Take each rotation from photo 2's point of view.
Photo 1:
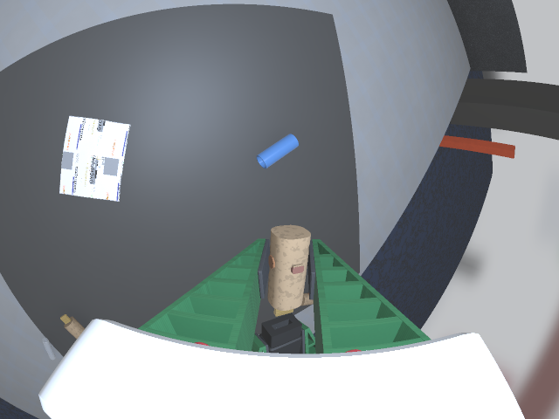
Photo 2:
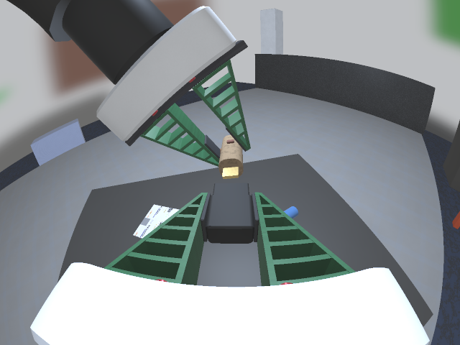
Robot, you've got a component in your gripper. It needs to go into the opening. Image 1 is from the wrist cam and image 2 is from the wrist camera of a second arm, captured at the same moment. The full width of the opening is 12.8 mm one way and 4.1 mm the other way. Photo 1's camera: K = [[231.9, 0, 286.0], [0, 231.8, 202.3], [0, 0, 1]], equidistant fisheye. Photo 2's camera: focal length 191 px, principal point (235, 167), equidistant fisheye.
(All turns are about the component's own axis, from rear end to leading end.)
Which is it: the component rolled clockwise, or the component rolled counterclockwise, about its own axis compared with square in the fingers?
clockwise
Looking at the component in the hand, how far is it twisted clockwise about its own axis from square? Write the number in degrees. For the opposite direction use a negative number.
29
